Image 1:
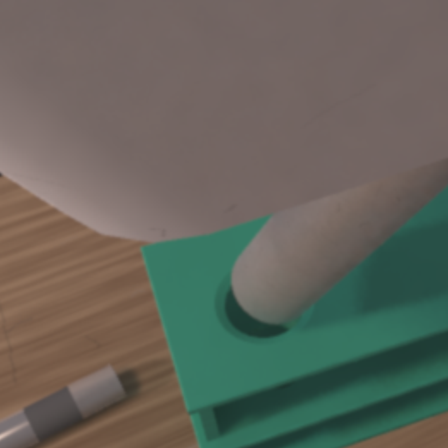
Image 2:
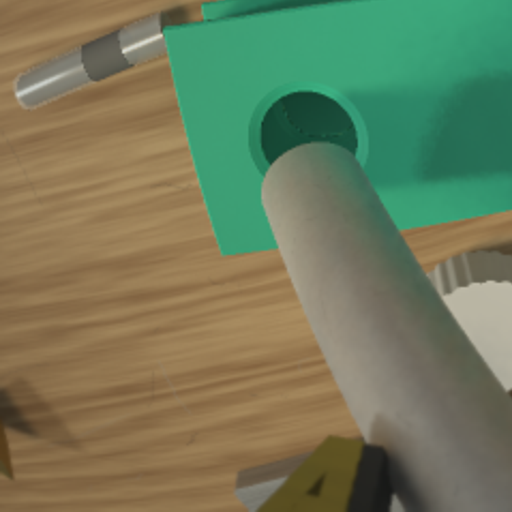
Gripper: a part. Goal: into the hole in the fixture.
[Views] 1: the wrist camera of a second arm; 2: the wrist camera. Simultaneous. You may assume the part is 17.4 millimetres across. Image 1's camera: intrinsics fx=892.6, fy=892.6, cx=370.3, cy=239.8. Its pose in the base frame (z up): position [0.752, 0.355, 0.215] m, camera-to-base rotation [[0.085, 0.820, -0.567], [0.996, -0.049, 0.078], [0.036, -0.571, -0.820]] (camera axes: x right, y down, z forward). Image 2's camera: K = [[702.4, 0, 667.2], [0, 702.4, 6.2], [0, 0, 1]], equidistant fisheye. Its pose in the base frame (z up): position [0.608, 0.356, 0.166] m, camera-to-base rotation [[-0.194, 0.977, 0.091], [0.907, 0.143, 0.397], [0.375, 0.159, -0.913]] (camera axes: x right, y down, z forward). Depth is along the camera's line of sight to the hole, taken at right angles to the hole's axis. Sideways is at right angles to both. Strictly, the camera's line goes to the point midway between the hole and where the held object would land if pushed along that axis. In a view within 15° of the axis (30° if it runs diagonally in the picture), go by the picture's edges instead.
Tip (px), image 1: [272, 283]
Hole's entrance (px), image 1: [264, 299]
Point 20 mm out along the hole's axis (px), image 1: [258, 247]
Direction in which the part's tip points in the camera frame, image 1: [-0.41, 0.38, 0.83]
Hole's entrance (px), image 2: [307, 142]
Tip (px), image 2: [313, 188]
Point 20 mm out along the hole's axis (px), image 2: [294, 188]
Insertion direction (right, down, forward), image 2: [-0.37, -0.16, 0.91]
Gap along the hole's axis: 11.8 mm
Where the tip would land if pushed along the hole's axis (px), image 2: [319, 161]
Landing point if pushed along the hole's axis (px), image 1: [275, 312]
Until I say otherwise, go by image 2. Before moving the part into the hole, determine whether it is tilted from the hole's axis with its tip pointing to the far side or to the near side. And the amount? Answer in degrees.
8° to the near side
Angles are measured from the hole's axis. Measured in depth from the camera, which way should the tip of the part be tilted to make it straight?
Away from the camera
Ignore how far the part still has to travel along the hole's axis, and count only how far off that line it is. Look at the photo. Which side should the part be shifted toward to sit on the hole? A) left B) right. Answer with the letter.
A
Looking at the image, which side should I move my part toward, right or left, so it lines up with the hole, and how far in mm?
Left, 2.8 mm
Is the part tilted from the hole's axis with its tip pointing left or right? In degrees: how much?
23° left
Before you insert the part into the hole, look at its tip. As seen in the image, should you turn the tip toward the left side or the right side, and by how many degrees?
The right side, 23 degrees
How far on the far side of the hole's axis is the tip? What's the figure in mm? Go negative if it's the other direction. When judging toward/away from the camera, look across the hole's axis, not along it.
2.8
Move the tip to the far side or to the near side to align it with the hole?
Near side
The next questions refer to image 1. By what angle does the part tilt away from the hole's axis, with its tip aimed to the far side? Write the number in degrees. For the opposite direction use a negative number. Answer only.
14
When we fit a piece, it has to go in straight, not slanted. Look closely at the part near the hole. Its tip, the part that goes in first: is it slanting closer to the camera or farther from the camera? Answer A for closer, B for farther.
B
